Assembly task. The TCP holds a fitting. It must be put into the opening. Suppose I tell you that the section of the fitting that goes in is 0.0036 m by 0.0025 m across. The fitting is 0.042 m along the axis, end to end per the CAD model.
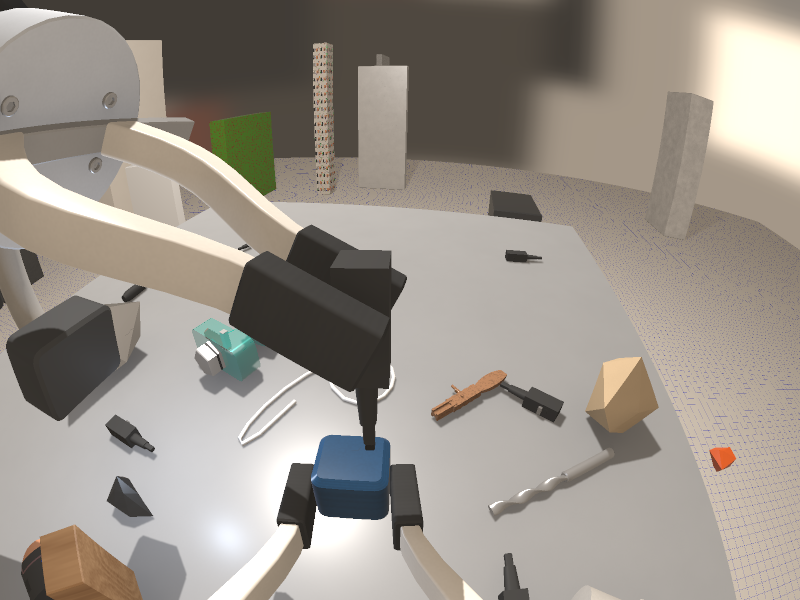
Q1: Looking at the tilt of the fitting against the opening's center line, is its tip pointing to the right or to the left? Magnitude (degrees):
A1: 0°

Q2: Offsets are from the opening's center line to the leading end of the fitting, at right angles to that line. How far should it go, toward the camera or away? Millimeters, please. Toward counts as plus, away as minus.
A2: -16.0 mm

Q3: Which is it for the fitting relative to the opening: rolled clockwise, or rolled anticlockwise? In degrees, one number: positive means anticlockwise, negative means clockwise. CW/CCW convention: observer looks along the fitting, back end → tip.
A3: 0

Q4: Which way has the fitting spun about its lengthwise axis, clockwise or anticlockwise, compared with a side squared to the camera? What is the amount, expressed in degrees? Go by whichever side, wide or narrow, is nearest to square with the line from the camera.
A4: 7° clockwise
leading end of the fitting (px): (369, 440)
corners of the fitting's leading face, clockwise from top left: (365, 435), (374, 435), (373, 445), (364, 444)
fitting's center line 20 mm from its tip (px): (366, 368)
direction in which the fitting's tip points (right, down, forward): [-0.01, 0.92, 0.40]
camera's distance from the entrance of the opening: 11.1 cm
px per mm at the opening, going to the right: 3.4
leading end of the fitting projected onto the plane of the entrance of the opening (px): (372, 488)
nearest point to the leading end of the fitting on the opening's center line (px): (367, 397)
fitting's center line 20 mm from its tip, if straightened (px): (366, 368)
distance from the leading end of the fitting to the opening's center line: 16.0 mm
